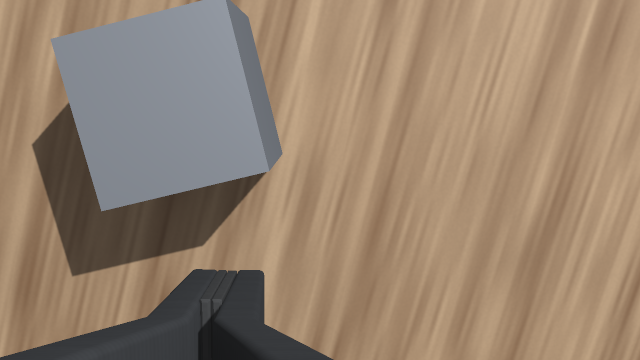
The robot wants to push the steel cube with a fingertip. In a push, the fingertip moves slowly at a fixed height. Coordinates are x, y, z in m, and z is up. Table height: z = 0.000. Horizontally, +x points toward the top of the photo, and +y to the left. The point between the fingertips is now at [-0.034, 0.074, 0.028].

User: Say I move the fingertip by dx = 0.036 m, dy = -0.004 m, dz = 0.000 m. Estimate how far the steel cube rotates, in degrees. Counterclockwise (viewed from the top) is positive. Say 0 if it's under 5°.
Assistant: 25

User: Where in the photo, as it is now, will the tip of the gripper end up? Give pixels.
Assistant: [242, 152]

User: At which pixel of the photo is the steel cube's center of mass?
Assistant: [182, 104]

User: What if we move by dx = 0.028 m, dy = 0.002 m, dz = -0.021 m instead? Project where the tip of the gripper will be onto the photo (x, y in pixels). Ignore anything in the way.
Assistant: [230, 175]
